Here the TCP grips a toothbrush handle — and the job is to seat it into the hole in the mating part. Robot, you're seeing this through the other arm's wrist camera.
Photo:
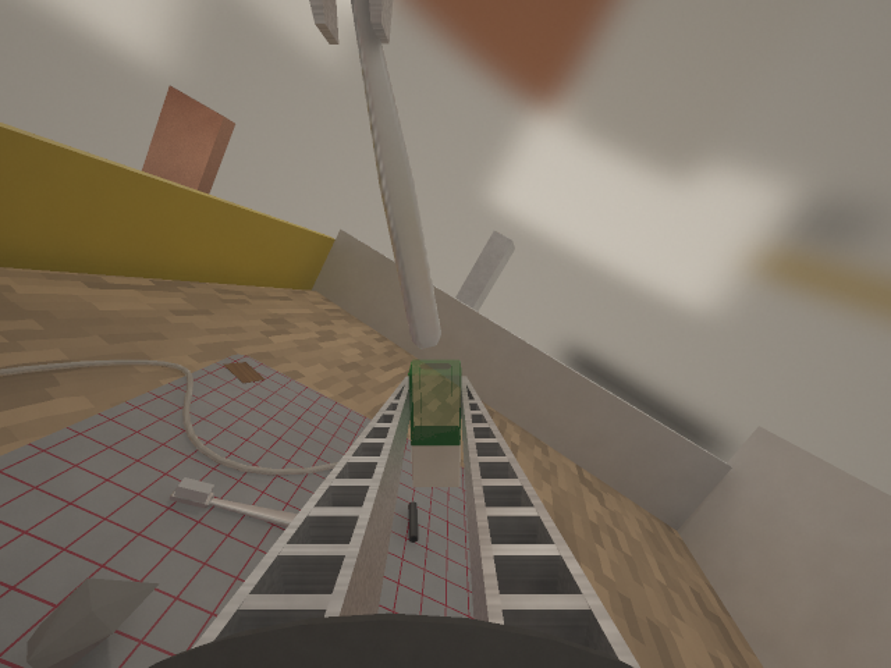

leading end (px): (428, 346)
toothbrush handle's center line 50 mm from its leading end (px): (403, 220)
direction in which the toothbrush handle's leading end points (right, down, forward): [0.17, 0.95, 0.27]
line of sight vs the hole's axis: 66°
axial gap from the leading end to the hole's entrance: 12 mm
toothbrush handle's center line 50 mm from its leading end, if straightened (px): (426, 217)
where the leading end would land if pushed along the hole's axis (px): (428, 373)

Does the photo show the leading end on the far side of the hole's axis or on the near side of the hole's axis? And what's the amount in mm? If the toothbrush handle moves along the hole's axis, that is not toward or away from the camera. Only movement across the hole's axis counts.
near side, 8 mm

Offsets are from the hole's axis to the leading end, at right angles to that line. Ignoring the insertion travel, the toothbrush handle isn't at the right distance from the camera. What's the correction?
Move it farther from the camera.

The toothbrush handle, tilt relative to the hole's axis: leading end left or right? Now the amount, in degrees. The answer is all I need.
right, 9°

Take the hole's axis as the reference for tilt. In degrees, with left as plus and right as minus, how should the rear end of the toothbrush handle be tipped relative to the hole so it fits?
-9°

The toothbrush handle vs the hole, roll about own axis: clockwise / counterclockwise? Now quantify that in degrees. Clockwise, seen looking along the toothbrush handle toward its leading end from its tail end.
counterclockwise, 19°

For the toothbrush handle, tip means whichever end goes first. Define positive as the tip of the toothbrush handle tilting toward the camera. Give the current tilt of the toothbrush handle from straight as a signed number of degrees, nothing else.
2

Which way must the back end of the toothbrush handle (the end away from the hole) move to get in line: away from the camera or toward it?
Toward it

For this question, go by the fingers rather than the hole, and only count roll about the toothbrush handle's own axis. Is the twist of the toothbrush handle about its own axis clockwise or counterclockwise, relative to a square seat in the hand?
counterclockwise
